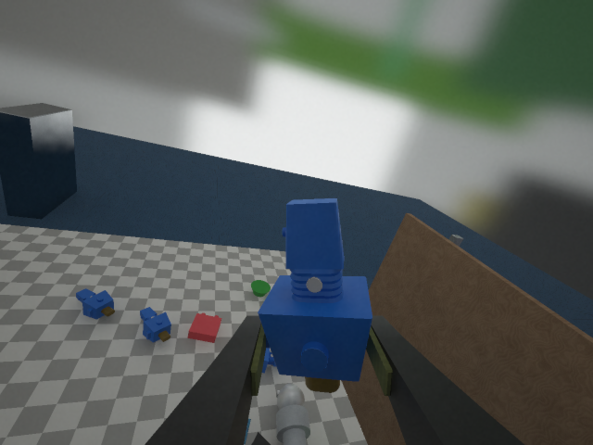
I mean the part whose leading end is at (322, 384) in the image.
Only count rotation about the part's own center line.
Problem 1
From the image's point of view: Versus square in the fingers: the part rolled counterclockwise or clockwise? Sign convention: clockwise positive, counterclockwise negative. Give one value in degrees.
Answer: +11
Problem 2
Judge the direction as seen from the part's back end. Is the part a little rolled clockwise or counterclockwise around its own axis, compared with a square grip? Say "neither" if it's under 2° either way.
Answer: clockwise
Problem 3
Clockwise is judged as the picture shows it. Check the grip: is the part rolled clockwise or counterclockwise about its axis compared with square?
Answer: clockwise
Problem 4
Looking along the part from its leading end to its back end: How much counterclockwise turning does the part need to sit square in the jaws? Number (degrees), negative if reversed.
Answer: -11
